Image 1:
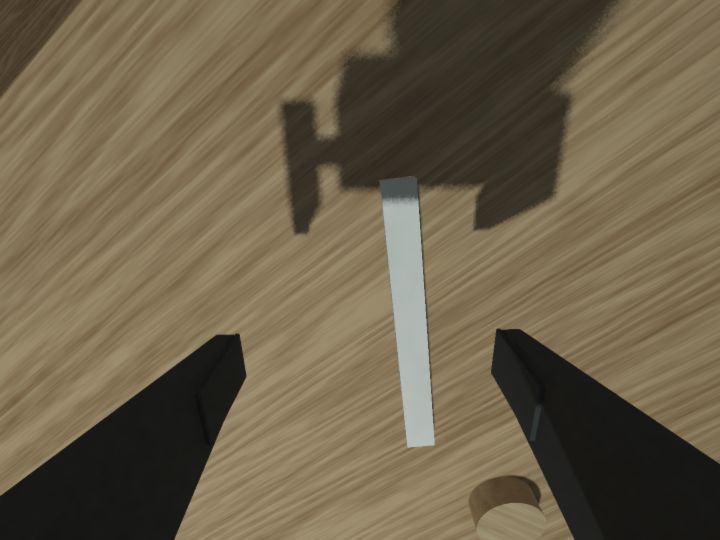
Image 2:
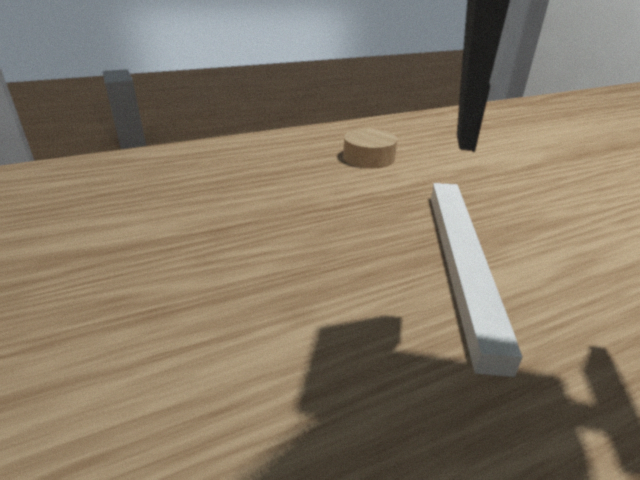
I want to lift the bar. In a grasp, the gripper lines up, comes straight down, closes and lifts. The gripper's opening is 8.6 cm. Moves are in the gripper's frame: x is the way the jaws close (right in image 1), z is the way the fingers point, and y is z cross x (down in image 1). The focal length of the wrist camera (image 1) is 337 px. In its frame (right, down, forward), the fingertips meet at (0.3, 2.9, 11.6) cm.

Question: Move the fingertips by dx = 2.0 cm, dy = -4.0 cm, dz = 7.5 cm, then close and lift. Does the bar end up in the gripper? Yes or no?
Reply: No

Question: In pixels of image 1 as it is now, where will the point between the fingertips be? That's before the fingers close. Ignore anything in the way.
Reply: (402, 202)

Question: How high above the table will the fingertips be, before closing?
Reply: 2.0 cm
